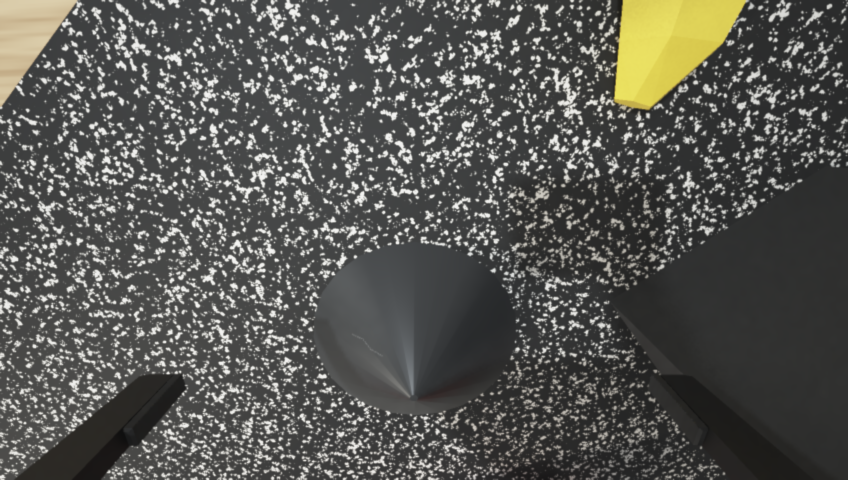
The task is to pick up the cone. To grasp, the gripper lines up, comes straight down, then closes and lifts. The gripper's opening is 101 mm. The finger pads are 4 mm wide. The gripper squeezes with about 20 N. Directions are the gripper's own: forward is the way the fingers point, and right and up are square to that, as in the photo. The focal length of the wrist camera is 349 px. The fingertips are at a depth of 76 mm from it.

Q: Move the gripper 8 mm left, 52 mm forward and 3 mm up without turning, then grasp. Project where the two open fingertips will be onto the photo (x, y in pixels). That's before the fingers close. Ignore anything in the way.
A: [253, 266] and [538, 268]

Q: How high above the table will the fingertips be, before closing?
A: 3 mm

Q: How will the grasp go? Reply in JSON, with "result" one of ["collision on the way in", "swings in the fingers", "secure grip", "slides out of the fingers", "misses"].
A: {"result": "slides out of the fingers"}

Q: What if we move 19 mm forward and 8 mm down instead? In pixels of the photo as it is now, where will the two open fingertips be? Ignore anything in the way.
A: [235, 353] and [599, 353]

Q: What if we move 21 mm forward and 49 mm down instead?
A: [260, 457] and [574, 456]
